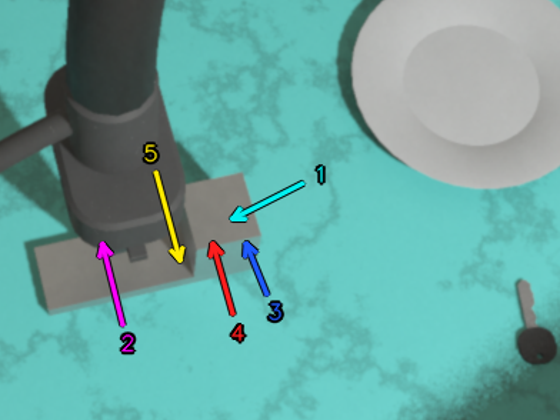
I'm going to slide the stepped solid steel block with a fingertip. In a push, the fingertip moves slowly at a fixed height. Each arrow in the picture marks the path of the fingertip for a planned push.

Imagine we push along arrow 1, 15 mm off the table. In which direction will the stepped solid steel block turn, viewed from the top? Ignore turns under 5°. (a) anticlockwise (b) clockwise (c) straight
c

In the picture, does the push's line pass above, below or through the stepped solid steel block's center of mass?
Through it

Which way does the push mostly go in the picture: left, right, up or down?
left

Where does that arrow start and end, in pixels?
From (302, 183) to (232, 218)
